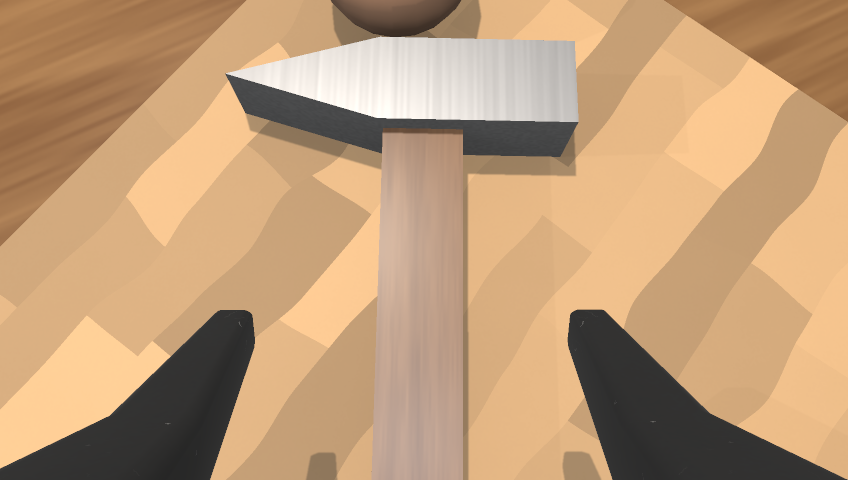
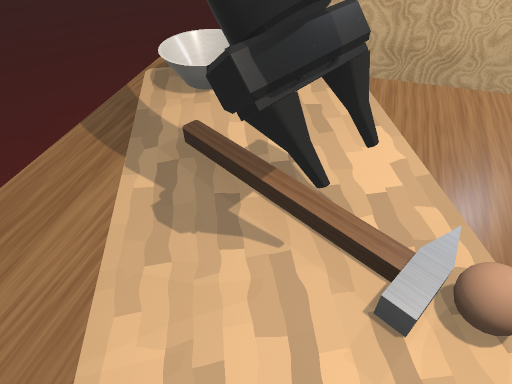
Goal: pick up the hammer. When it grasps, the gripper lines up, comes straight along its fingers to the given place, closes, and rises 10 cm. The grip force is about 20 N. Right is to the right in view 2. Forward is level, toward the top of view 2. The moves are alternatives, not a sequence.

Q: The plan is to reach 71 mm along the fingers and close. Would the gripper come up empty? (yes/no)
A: no

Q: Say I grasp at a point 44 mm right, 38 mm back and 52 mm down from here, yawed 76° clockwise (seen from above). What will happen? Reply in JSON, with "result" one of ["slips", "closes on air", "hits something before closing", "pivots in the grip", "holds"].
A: {"result": "hits something before closing"}

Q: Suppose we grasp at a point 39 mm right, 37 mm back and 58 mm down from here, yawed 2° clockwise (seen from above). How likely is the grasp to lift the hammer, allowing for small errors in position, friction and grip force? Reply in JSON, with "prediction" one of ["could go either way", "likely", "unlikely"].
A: {"prediction": "likely"}

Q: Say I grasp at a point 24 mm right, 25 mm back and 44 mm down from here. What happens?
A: The fingers miss it, and close on air.

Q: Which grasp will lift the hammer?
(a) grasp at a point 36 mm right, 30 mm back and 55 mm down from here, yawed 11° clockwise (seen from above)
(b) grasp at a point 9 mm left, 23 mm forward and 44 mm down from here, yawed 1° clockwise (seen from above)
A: (a)
